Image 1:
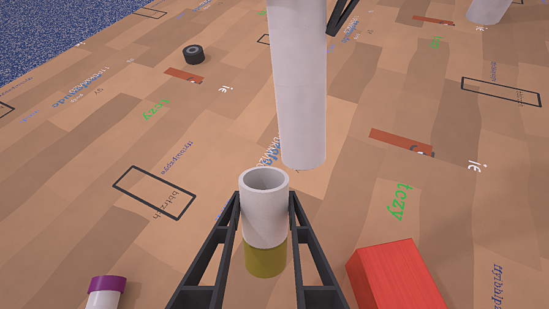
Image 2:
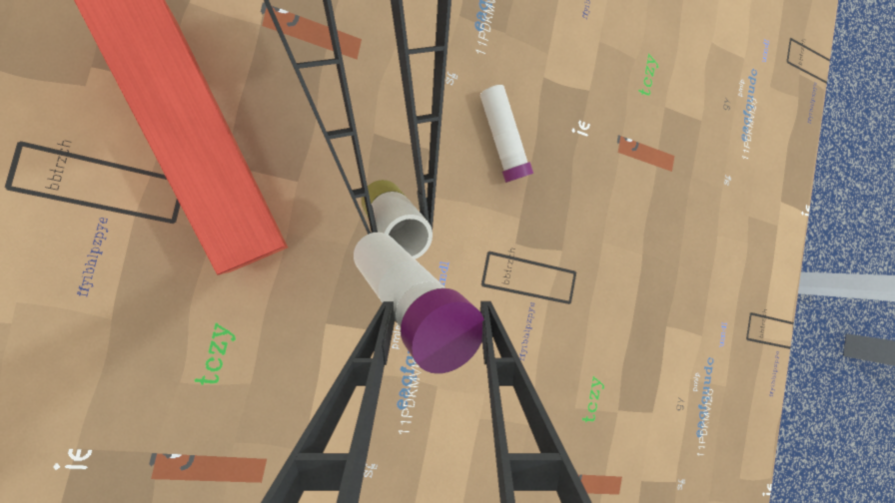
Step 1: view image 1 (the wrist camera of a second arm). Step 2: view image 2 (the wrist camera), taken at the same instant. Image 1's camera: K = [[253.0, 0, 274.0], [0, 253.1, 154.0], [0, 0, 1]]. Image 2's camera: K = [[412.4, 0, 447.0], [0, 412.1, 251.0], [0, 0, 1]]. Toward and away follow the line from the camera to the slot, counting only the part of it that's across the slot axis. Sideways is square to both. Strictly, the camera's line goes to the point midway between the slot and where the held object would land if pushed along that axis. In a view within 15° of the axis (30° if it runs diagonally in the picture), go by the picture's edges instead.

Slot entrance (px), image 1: [263, 178]
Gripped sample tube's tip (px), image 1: [303, 159]
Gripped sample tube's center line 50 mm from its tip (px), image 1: [297, 42]
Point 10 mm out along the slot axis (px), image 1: [263, 160]
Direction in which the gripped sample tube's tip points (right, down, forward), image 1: [0.10, 0.86, 0.51]
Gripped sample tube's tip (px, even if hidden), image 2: [375, 253]
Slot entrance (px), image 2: [408, 238]
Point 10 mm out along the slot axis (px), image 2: [414, 247]
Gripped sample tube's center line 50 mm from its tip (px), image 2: [417, 301]
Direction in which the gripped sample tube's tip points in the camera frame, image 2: [-0.44, -0.34, 0.83]
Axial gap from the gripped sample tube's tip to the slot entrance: 12.2 mm
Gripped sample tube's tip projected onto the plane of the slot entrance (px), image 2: [369, 241]
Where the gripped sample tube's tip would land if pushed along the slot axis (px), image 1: [302, 181]
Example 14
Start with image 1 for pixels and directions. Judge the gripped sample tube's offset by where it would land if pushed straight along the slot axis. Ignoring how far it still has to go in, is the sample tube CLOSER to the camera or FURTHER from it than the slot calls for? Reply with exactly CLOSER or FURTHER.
CLOSER
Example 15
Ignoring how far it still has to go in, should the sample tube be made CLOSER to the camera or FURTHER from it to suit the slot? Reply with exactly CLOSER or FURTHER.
FURTHER
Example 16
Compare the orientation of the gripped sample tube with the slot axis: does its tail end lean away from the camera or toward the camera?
Toward
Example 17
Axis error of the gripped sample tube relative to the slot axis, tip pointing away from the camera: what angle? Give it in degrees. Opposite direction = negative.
5
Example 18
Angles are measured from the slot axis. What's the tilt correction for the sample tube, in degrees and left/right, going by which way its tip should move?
6° left
